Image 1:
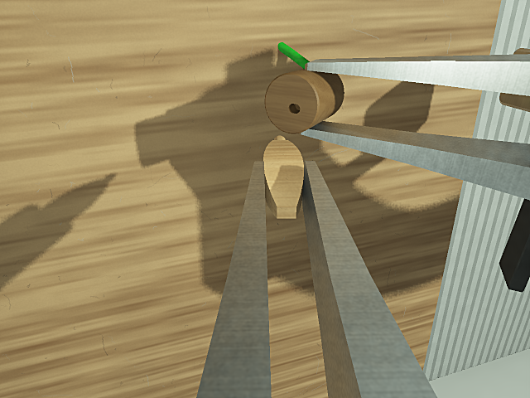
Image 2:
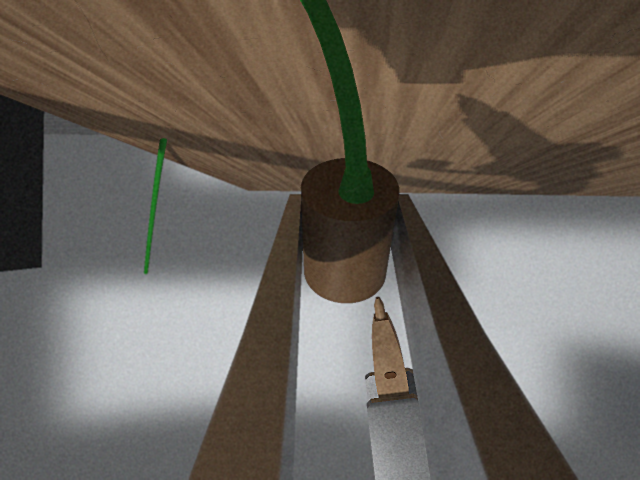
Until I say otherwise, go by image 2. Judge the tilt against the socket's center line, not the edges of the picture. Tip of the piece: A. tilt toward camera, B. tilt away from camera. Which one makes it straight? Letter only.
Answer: A

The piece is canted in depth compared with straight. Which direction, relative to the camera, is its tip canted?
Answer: Away from the camera

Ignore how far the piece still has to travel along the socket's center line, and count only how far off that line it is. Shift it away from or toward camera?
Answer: Toward

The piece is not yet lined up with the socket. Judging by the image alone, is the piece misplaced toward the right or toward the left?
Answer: Toward the right

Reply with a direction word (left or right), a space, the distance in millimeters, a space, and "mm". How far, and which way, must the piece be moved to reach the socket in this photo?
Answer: left 8.7 mm

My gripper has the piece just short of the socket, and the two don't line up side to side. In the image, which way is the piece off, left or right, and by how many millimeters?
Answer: Right, 8.7 mm

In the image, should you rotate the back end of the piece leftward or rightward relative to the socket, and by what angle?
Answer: Leftward, 15°

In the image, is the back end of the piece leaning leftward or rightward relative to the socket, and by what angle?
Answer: Rightward, 15°

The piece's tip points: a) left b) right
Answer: a
